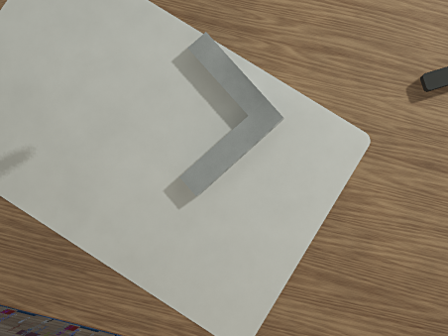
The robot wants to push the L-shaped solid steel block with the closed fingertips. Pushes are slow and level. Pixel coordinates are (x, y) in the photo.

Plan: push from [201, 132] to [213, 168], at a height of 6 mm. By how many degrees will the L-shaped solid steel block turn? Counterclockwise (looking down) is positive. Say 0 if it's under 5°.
14
